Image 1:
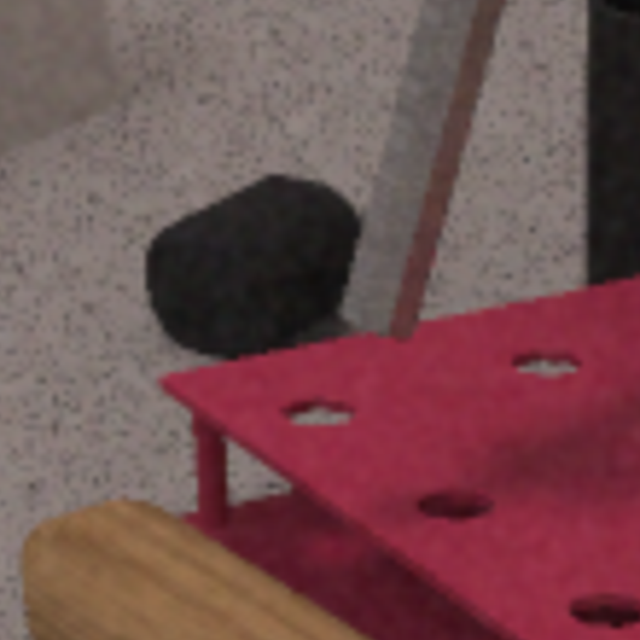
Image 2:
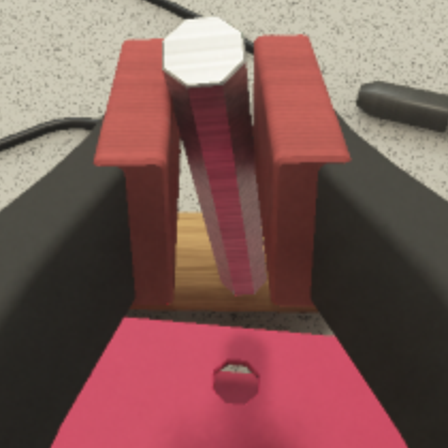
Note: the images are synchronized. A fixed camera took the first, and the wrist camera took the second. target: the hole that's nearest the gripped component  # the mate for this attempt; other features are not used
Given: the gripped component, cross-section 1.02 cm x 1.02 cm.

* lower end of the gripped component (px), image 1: (376, 325)
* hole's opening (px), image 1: (456, 503)
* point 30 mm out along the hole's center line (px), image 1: (452, 301)
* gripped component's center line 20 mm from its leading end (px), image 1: (414, 183)
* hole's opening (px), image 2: (236, 381)
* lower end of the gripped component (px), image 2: (243, 272)
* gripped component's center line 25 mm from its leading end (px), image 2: (236, 234)
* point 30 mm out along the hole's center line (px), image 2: (237, 314)
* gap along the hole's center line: 28.4 mm
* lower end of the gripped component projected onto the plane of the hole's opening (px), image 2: (241, 337)
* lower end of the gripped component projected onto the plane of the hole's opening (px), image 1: (383, 518)
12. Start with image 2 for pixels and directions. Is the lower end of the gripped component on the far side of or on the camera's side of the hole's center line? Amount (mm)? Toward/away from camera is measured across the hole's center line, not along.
11.8 mm to the far side
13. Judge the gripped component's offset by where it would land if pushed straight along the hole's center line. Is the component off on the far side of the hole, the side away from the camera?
Yes
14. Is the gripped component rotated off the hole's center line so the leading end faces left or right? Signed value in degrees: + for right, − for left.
4
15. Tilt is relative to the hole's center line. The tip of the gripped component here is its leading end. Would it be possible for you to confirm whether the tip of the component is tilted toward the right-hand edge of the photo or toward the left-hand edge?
It is tilted toward the right-hand edge.
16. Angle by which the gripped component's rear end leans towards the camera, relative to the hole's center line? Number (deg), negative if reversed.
18
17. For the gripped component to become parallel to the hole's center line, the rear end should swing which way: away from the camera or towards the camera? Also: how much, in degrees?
18 degrees away
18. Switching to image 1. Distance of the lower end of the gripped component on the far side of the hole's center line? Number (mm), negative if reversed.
-5.2
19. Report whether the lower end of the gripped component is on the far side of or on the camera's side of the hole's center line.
camera's side
